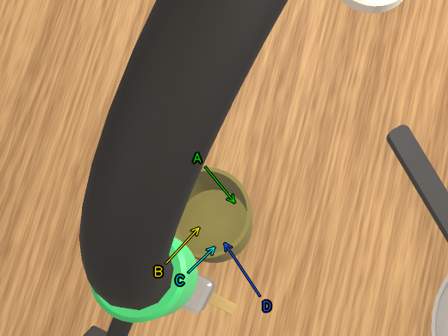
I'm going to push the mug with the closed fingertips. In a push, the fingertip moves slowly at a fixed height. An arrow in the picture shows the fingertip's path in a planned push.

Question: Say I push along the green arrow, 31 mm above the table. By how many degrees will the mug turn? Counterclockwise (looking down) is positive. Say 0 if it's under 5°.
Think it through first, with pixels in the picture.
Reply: The push goes from [205, 167] to [234, 202].
In the picture, it goes mostly down.
The center of mass is at [206, 214].
The push's line passes right of the center of mass.
Pushing down, right of the center of mass, turns it clockwise.
Answer: -37
